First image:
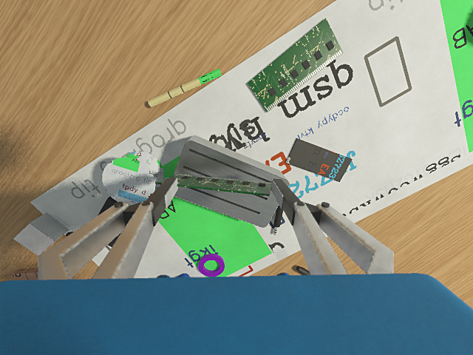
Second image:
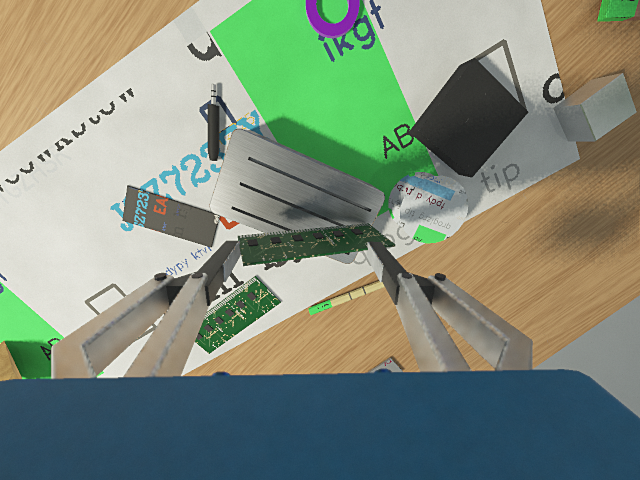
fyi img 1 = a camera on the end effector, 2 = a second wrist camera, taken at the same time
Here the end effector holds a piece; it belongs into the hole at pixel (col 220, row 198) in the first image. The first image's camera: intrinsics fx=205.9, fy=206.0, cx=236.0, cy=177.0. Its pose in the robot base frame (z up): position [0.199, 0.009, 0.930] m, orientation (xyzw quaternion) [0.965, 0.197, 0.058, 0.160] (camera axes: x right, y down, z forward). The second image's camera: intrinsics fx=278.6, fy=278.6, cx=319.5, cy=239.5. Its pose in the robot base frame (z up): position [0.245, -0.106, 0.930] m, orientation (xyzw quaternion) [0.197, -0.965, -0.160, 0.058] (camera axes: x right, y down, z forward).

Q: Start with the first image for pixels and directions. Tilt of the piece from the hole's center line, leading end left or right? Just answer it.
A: Right

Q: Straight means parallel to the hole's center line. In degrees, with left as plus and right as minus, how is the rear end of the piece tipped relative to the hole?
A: +17°

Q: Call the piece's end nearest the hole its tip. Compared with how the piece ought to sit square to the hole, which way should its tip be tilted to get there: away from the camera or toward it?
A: Toward it

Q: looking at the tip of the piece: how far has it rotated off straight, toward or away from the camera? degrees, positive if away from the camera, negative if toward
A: +6°

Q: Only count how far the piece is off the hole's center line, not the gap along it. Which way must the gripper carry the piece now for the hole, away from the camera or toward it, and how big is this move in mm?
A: Away from the camera, 28.2 mm.

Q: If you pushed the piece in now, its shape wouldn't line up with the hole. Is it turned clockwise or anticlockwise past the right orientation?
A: It's turned anticlockwise past it.
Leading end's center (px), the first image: (222, 178)
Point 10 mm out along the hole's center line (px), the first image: (219, 202)
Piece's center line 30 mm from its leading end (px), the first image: (211, 186)
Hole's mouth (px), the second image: (312, 185)
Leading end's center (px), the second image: (307, 229)
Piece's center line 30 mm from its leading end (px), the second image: (322, 249)
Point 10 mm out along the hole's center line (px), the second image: (312, 187)
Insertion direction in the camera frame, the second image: [-0.05, -0.33, 0.94]
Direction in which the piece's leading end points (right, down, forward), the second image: [-0.33, -0.42, 0.84]
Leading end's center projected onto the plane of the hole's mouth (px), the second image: (307, 223)
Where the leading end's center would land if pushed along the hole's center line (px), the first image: (222, 173)
